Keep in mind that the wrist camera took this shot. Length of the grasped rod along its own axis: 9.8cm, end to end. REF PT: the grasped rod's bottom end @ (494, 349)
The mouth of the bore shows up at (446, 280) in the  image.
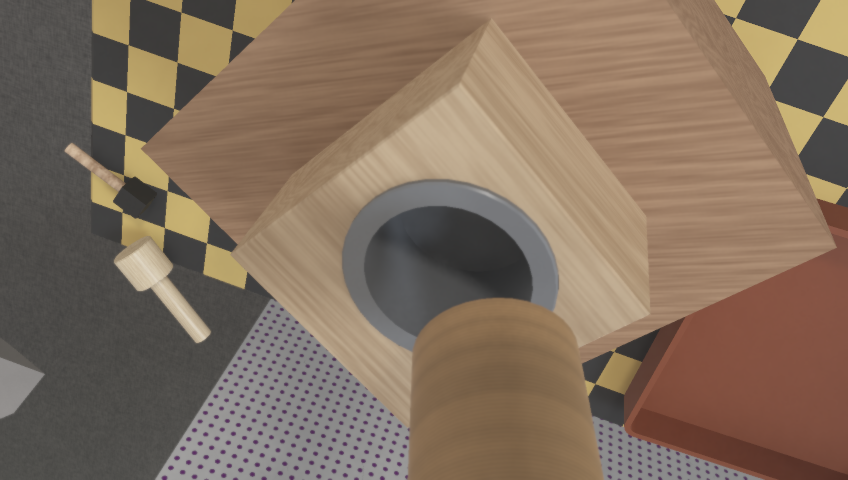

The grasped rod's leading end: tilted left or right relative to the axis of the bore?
Left
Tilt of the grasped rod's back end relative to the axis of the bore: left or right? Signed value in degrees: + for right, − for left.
13
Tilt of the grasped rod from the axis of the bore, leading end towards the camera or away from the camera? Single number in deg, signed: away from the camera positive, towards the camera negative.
-4
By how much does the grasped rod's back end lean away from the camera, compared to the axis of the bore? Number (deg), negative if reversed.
4
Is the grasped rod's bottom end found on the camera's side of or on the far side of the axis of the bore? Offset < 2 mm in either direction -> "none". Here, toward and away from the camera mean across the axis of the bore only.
Camera's side
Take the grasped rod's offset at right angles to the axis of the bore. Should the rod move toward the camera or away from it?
away
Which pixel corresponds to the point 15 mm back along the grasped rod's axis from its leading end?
(499, 422)
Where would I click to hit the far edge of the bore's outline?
(431, 342)
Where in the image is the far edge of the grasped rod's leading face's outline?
(478, 393)
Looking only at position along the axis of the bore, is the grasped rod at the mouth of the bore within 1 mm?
No
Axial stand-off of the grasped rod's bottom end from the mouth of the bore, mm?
18.0 mm
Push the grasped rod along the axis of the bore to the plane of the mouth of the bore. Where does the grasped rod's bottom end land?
(507, 286)
